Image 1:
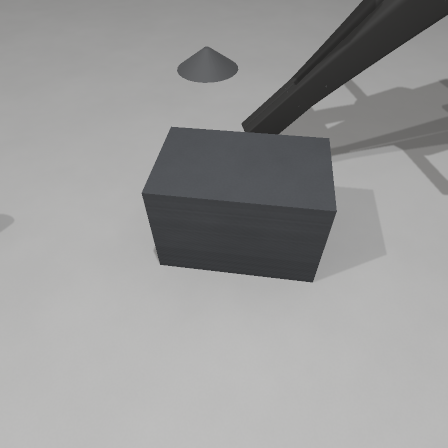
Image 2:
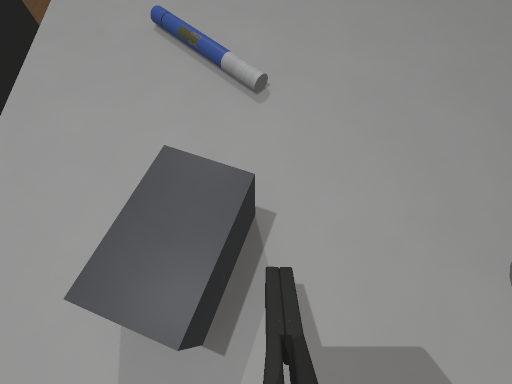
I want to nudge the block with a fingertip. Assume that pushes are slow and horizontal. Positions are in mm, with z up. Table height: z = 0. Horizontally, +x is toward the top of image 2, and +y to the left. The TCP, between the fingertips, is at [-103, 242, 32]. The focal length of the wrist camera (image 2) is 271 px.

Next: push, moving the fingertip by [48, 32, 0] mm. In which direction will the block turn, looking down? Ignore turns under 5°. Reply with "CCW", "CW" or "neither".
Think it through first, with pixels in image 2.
The push goes from [278, 280] to [218, 190].
In image 2, it goes mostly up.
The center of mass is at [183, 246]. Projected to the push's height, it's at [180, 242].
The push's line passes right of the center of mass.
Pushing up, right of the center of mass, turns it counterclockwise.
Answer: CCW

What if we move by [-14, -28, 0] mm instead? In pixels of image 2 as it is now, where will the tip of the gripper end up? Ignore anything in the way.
[341, 311]

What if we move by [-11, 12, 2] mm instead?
[253, 305]

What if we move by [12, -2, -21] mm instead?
[279, 264]

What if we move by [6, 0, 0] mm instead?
[277, 266]

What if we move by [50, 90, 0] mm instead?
[112, 187]

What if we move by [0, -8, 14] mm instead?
[298, 274]

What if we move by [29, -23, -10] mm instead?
[316, 229]

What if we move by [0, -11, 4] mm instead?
[303, 278]
